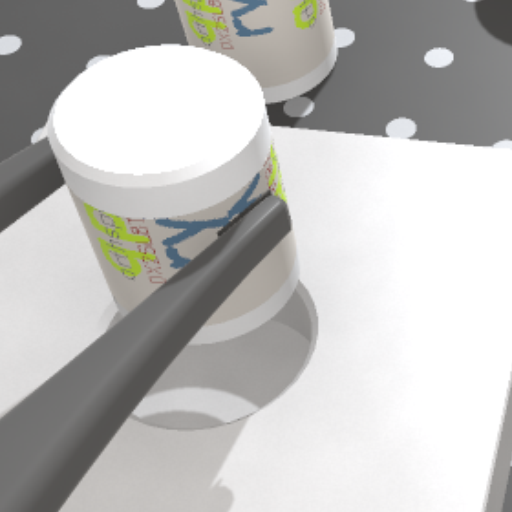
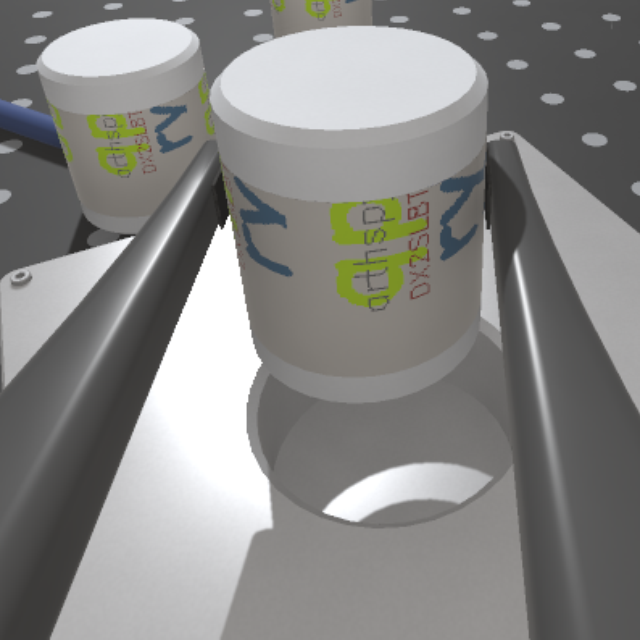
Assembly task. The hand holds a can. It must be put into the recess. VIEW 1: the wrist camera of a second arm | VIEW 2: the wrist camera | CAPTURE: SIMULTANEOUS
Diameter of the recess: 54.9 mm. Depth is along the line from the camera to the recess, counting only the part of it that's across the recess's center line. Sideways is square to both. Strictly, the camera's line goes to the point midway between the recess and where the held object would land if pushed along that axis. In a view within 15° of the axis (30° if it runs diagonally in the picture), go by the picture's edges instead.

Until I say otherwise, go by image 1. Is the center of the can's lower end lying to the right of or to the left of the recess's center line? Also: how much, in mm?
6.1 mm right
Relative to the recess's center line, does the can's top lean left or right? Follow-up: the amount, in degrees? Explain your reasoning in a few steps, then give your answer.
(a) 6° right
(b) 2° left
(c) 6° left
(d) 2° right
Lower end at (208, 278)
50 mm back along its center line: (162, 131)
If it were straight, that would be at (156, 136)
The difference has a component of 7.7 px right
At about 4.53 px/mm, that's 7.7 / 4.53 = 1.7 mm
Its top leans asin(1.7 / 50) = 2° that way, so its lower end points left
Answer: d
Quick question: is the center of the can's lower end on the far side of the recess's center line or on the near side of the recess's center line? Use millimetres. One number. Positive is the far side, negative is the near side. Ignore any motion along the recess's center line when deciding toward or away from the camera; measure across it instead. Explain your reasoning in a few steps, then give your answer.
Image 1: lower end at (208, 278), recess at (205, 336)
Image 2: lower end at (367, 320), recess at (390, 391)
Let g be the gap along the axis, d the offset away from image 1's camera, and s the offset to the right in image 1
s ≈ 6.1 mm
In image 1 it looks 13.7 mm out along the axis: 0.65 g + 0.76 d - 0.01 s = 13.7
In image 2 it looks -3.9 mm across the axis (right is positive): -0.82 d + 0.57 s = -3.9
Solving: g = 10.7 mm, d = 9.0 mm
Answer: 9.0
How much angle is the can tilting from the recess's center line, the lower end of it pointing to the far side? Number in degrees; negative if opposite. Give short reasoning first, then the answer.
If it were straight, the can would be seen about 43° from end-on
It's seen about 44° from end-on
Its top leans 44 - 43 = 1° to the far side, so its lower end points to the near side
Answer: -1
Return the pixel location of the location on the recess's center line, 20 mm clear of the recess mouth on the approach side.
(185, 287)
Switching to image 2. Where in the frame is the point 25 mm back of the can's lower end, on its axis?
(361, 223)
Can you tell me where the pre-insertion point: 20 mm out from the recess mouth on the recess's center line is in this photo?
(386, 322)
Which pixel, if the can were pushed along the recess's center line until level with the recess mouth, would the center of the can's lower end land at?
(370, 355)
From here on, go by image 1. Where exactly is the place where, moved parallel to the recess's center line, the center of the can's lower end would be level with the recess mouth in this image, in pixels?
(218, 304)
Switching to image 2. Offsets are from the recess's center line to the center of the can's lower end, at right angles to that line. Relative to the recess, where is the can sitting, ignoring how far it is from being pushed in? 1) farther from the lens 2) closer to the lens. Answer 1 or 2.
1
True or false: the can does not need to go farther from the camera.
True
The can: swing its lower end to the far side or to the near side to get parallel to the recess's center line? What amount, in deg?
2° to the far side
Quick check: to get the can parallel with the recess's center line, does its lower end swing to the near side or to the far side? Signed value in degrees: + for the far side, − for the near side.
2
